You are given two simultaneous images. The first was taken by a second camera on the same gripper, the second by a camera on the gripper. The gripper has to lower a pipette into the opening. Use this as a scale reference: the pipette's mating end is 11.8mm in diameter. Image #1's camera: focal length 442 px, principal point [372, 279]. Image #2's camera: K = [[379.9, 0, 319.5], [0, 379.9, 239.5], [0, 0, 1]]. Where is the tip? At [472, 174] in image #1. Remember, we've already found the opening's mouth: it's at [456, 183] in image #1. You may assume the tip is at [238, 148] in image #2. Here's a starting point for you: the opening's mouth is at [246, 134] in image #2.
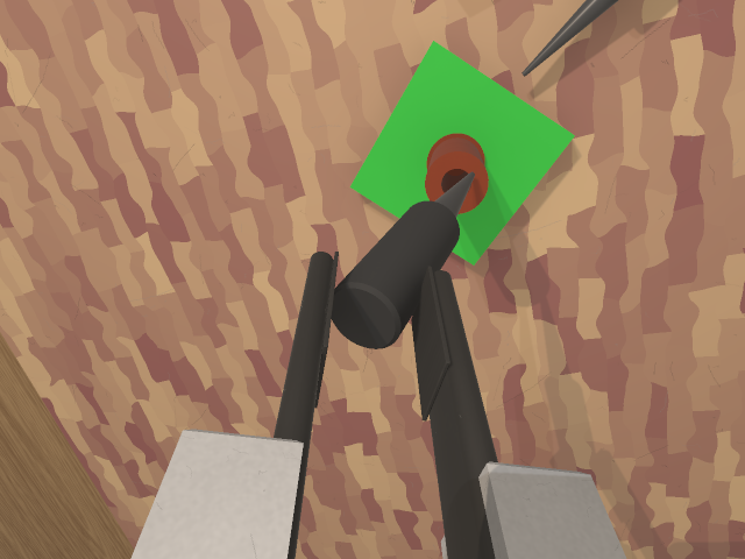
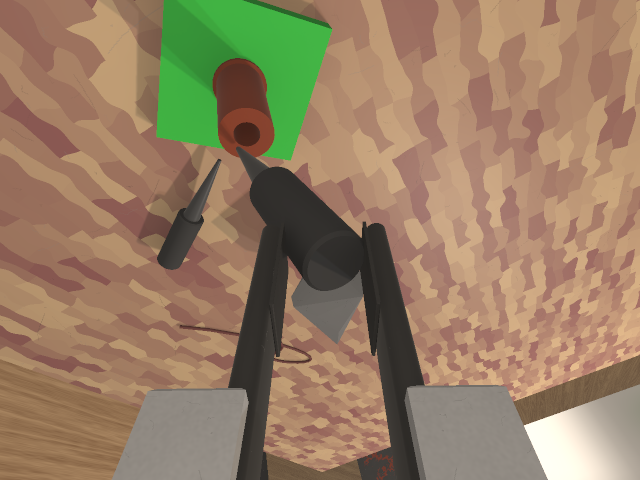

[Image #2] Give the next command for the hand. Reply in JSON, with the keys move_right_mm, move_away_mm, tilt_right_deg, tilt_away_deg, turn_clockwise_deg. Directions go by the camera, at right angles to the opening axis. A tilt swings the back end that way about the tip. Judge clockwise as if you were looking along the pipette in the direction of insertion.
{"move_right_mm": 4.7, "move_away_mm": -5.6, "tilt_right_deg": -13, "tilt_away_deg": 13, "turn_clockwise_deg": 0}
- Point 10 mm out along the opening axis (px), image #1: [456, 188]
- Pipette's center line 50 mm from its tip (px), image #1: [433, 225]
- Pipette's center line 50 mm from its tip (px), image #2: [272, 188]
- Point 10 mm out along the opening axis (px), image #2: [248, 145]
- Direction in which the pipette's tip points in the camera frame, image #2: [-0.42, -0.48, 0.77]
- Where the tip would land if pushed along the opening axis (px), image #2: [237, 145]
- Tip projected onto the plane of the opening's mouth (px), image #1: [471, 173]
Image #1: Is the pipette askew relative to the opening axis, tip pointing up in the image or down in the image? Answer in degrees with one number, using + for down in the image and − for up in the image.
-9
